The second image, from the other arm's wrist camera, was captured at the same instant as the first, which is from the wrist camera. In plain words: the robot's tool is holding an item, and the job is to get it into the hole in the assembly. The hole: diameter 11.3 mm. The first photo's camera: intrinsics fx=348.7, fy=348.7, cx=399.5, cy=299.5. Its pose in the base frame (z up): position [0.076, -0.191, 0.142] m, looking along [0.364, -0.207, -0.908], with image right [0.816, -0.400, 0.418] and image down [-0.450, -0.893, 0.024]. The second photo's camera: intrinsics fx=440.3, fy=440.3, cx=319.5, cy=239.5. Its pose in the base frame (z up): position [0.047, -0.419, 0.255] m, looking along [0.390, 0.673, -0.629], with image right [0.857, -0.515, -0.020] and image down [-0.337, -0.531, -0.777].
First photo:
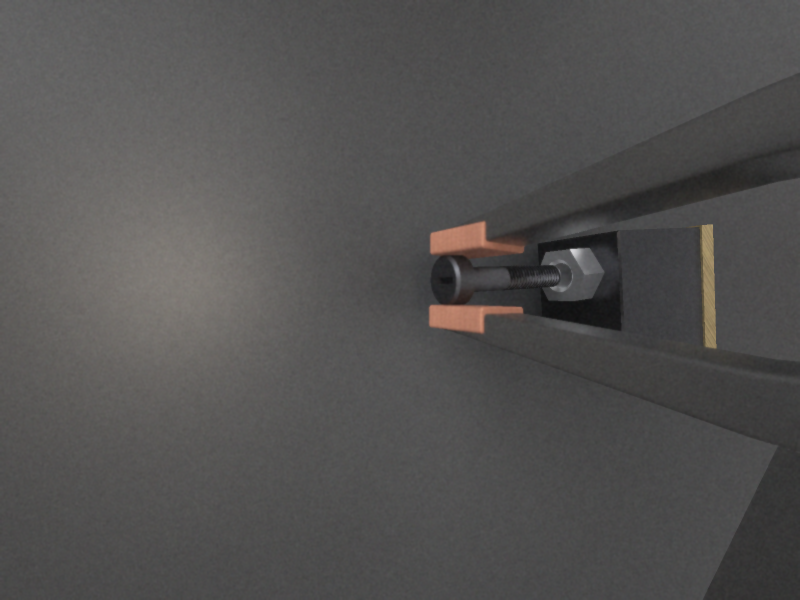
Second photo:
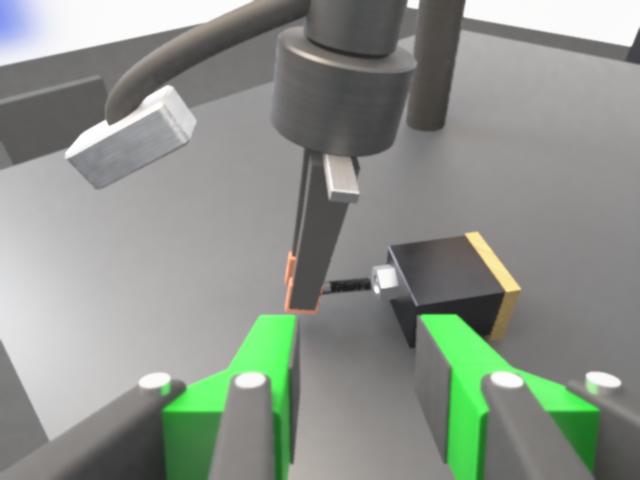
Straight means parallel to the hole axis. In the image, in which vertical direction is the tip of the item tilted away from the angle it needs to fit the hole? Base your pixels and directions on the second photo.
Down
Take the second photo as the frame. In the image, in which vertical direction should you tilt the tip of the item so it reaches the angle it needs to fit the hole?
Up
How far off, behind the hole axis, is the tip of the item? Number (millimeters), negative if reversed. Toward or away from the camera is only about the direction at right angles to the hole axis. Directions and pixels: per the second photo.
-0.1
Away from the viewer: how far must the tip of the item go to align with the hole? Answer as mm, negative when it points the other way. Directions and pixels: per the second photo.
0.1
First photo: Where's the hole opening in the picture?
[558, 275]
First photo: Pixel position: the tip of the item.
[552, 276]
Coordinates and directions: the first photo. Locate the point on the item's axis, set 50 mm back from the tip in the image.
[460, 280]
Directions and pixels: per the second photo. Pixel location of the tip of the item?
[370, 283]
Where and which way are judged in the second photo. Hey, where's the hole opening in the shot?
[376, 283]
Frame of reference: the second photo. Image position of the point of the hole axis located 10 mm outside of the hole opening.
[362, 285]
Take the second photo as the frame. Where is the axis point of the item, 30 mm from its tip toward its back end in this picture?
[329, 287]
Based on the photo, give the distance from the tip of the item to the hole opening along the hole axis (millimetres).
4.4 mm
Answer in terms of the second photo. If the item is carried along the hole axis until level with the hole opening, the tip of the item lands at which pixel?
[376, 283]
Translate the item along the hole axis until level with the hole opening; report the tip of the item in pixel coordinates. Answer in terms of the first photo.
[559, 275]
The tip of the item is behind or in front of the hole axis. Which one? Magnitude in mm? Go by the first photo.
in front, 0.5 mm
